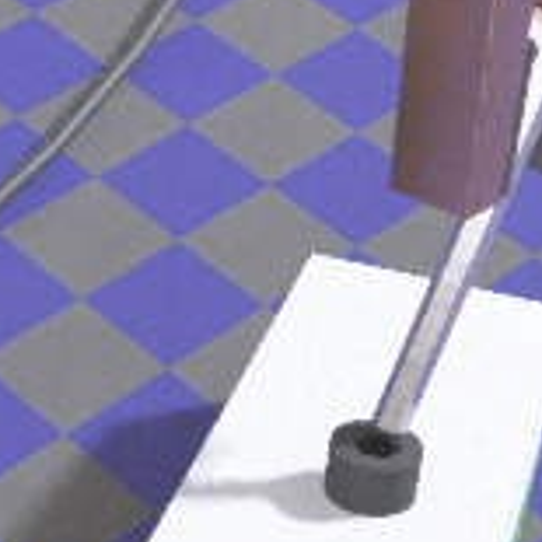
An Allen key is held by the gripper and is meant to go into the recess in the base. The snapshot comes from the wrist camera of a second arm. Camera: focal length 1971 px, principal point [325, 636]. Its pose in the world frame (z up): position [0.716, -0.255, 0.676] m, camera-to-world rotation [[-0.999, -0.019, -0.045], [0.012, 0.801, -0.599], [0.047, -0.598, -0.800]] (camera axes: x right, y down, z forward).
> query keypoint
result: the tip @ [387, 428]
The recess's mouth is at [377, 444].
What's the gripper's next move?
Tilt the Allen key's rear end 14.0° left and 13.4° closer to the camera, pivoting on its tip. Move the Allen key 0.9 mm left and 2.3 mm closer to the camera. Then slide it straight in.
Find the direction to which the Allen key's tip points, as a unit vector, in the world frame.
[0.34, 0.44, -0.83]
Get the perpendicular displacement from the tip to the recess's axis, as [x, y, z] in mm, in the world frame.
[1.2, 2.1, 0.7]
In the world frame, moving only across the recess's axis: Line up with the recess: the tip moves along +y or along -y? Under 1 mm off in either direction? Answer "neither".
+y
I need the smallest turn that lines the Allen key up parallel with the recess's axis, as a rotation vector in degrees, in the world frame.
[-11, 15, 3]
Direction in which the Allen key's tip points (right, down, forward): [-0.37, 0.84, 0.39]
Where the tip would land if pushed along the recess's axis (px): [386, 434]
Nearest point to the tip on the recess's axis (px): [378, 438]
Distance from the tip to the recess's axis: 2.5 mm
